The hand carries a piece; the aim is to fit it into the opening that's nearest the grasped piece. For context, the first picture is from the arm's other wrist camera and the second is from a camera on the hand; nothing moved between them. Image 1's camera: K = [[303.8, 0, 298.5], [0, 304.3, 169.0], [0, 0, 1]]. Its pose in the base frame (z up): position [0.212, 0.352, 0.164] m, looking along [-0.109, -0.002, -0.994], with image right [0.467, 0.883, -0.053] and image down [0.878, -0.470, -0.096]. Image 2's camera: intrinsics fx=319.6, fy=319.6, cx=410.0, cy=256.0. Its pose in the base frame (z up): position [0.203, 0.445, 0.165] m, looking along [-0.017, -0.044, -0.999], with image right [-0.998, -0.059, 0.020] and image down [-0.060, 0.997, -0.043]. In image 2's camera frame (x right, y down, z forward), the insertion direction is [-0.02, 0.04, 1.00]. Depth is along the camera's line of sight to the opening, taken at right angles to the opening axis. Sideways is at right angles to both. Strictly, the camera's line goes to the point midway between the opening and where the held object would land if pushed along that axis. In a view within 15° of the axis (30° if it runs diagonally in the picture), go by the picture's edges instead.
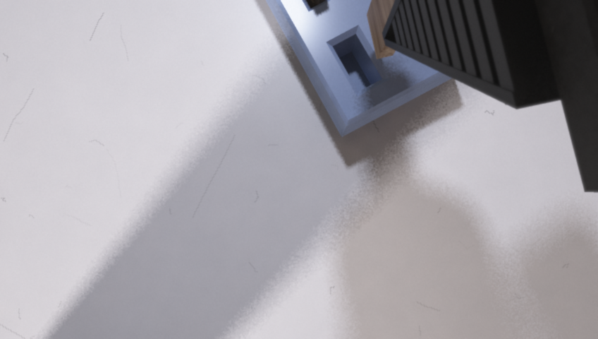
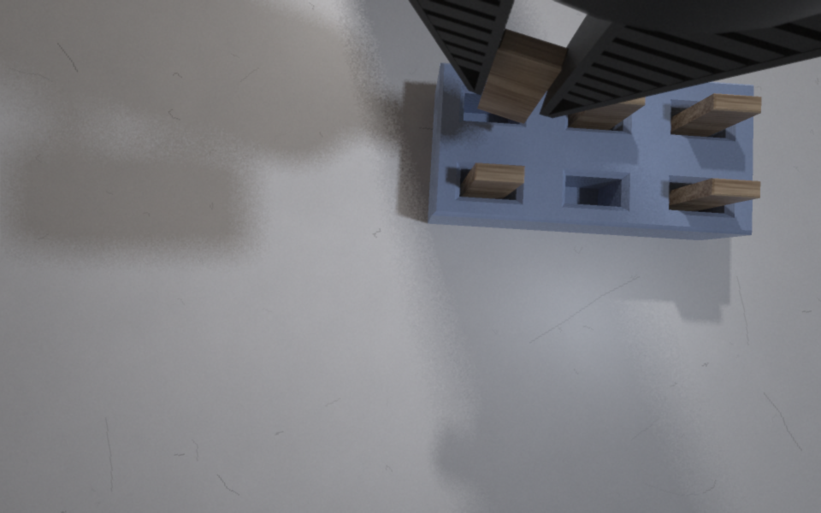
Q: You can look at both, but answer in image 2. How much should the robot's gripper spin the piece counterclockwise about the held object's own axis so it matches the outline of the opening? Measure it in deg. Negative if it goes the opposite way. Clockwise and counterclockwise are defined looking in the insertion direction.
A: 16
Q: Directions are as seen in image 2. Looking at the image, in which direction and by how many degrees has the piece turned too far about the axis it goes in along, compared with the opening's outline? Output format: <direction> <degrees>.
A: clockwise 16
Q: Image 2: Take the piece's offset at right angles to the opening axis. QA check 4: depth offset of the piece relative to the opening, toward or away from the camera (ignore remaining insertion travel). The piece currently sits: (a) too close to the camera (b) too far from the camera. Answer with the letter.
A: a
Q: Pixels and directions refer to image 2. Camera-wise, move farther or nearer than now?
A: Farther
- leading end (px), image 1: (379, 35)
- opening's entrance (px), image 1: (357, 60)
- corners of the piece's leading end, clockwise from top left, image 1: (366, 15), (382, 11), (392, 56), (376, 59)
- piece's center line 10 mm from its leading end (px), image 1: (387, 18)
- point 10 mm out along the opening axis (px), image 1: (362, 46)
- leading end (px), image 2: (502, 108)
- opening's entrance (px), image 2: (493, 106)
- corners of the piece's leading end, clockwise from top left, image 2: (482, 93), (529, 108), (523, 124), (476, 109)
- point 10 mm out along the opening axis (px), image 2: (502, 89)
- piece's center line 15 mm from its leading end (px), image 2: (517, 79)
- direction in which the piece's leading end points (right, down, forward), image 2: [0.03, 0.05, 1.00]
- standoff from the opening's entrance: 10 mm
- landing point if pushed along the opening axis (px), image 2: (493, 124)
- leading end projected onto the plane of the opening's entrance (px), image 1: (373, 51)
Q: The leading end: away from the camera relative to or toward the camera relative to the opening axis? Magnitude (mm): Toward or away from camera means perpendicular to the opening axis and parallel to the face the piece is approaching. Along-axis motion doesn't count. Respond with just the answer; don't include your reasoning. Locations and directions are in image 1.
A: 5 mm away
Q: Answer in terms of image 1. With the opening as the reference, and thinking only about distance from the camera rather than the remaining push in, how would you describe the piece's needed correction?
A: Closer to the camera
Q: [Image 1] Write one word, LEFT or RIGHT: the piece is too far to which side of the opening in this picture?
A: RIGHT
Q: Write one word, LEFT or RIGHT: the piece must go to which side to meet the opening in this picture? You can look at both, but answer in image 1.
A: LEFT
